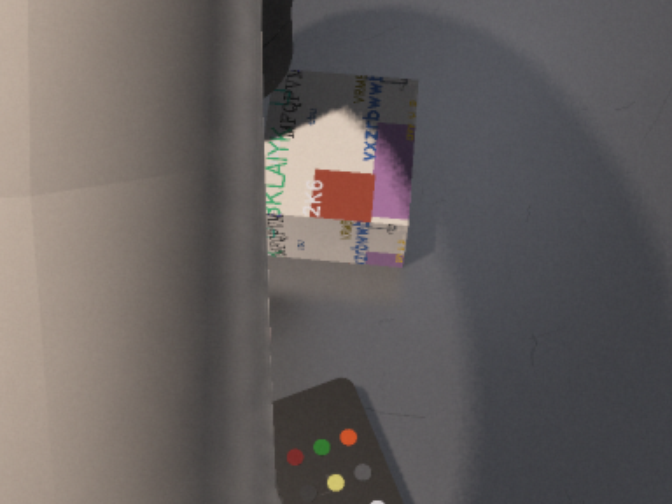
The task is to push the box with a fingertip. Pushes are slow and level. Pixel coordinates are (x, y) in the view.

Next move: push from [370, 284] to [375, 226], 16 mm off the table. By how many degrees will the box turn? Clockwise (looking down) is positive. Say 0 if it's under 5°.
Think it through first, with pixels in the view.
In the view, it goes mostly up.
The center of mass is at [338, 167]. Projected to the push's height, it's at [337, 172].
The push's line passes right of the center of mass.
Pushing up, right of the center of mass, turns it counterclockwise.
Answer: -11
